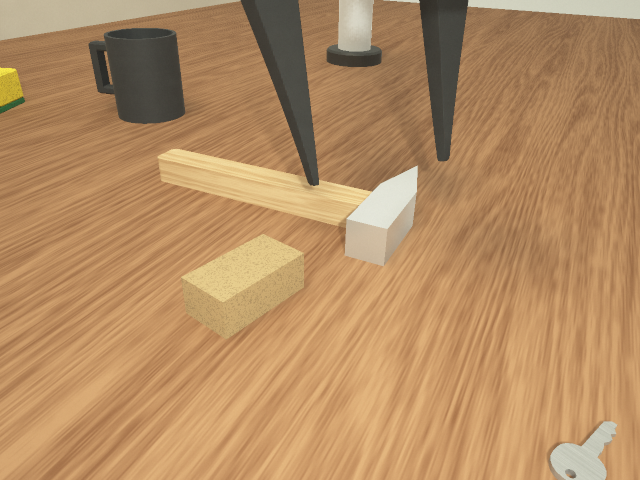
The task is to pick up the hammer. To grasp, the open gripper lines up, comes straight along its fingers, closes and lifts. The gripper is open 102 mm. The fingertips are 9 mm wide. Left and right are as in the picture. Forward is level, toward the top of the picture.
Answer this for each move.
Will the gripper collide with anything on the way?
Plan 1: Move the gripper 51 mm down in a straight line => Yes.
